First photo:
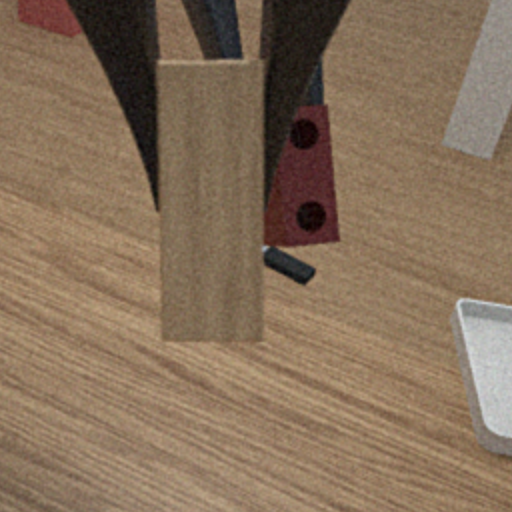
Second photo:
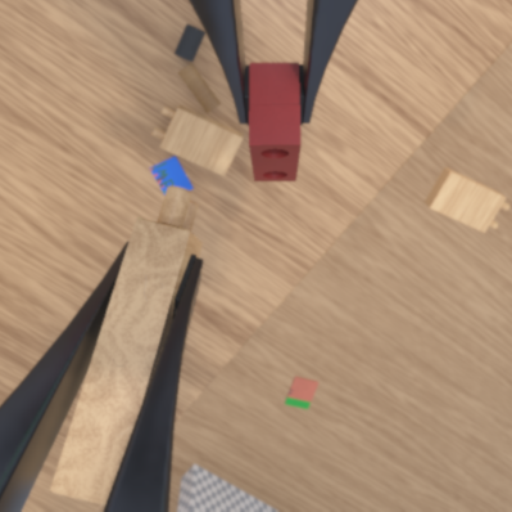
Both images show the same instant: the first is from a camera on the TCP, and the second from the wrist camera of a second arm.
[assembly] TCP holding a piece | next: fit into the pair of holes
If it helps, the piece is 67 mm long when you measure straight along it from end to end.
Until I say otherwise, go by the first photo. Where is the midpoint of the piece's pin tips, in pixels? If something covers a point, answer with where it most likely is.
[211, 186]
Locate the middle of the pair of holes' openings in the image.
[307, 175]
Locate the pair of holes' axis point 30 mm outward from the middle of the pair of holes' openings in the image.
[362, 165]
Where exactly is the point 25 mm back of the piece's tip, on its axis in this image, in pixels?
[211, 191]
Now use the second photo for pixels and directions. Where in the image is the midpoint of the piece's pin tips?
[184, 195]
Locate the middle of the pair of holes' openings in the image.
[275, 165]
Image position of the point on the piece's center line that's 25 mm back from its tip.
[157, 286]
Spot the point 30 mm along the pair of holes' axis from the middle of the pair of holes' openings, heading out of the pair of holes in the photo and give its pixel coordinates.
[275, 274]
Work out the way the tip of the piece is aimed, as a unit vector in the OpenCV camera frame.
[0.23, -0.93, 0.30]
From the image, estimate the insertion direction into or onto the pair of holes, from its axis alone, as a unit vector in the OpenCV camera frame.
[-0.01, -0.93, 0.37]
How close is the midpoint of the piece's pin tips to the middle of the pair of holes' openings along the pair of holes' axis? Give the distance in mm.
8.4 mm
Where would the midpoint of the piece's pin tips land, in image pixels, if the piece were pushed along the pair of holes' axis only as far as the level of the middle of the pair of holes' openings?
[186, 166]
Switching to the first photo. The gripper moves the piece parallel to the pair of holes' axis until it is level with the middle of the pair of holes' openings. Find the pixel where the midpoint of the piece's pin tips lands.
[202, 188]
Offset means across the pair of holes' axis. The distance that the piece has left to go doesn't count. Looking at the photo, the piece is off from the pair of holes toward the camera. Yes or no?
Yes
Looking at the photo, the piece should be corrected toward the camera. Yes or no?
No
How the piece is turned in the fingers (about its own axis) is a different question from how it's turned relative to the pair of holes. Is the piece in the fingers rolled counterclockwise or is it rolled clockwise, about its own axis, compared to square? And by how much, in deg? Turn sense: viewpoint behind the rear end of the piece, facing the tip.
0°
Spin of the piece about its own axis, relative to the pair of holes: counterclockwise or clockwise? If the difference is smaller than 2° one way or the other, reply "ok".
Clockwise
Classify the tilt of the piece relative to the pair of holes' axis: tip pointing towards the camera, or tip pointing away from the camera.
Away
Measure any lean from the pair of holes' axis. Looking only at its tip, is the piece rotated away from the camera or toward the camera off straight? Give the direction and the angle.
Away from the camera, 14°
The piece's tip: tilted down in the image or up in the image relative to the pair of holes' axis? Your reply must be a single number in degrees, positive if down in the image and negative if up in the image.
-2
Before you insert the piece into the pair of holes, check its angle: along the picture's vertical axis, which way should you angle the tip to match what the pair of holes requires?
Down
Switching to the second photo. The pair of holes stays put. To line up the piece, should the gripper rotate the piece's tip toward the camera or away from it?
Rotate the tip 5° away from the camera.
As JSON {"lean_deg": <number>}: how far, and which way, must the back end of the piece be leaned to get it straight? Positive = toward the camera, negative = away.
{"lean_deg": 5}
